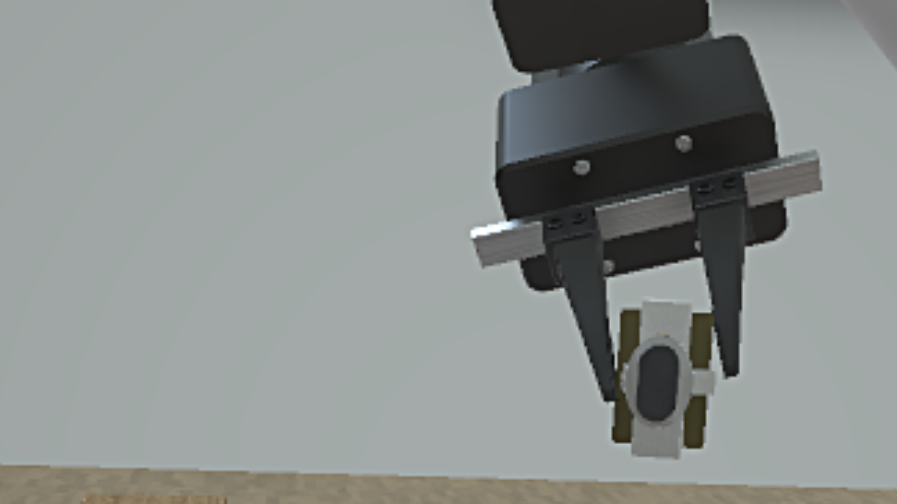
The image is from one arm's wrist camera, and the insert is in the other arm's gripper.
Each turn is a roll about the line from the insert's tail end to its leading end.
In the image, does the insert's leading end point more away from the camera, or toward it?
Toward

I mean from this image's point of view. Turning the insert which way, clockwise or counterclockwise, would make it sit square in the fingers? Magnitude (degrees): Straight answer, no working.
16° counterclockwise

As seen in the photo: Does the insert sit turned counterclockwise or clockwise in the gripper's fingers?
Clockwise

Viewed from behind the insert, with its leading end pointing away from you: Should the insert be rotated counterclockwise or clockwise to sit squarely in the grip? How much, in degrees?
16° clockwise
